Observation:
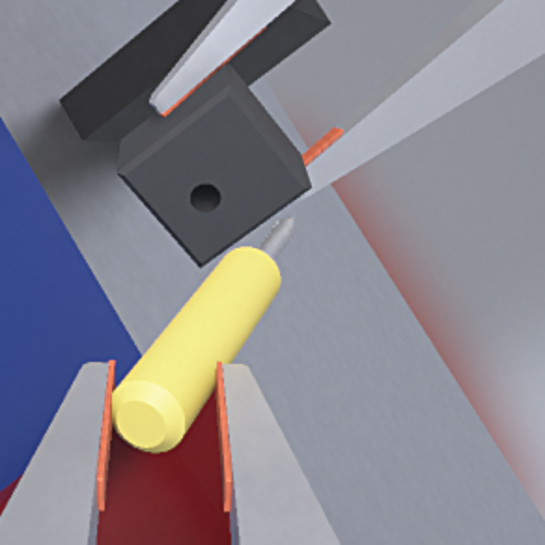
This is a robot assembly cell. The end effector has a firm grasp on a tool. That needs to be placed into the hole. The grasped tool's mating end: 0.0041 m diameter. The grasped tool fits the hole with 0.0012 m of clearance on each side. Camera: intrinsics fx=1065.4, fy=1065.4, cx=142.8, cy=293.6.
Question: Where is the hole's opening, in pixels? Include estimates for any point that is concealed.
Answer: [205, 198]
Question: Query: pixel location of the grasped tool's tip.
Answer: [292, 218]
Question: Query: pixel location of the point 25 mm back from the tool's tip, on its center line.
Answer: [257, 266]
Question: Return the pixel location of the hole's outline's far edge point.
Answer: [208, 212]
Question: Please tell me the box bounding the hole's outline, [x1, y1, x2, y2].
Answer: [189, 183, 220, 212]
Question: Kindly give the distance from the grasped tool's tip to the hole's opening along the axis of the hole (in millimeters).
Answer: 11.6
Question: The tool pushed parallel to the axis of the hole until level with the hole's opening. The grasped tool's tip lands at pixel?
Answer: [287, 197]
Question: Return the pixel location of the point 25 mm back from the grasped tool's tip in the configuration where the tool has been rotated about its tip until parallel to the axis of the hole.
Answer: [307, 271]
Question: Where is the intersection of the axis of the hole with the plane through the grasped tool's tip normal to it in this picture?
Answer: [207, 219]
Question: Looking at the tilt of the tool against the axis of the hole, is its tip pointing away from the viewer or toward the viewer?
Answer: Away
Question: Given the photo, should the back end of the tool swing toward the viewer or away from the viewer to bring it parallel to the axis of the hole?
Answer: Away
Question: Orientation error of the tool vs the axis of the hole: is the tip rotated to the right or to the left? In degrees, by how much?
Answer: 20° right
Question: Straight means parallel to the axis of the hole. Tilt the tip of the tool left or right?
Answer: Left
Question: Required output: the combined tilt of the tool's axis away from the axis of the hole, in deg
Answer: 20
